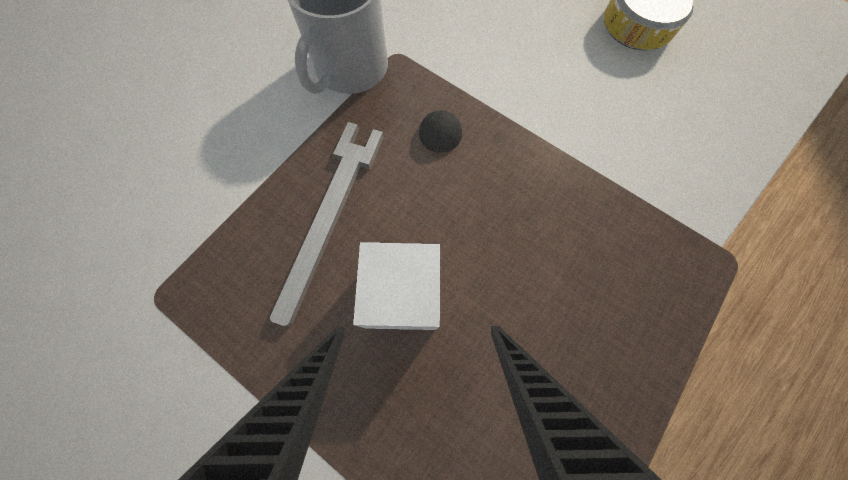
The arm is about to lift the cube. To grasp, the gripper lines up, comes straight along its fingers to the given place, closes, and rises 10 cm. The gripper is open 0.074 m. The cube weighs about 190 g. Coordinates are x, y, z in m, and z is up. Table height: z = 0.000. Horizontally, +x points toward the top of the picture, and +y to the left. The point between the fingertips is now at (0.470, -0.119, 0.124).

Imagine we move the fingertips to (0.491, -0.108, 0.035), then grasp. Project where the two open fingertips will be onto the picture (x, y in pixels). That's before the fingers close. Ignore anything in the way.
(357, 306) and (452, 305)

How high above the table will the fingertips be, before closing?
0.035 m

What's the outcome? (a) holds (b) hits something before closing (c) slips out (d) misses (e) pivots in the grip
a
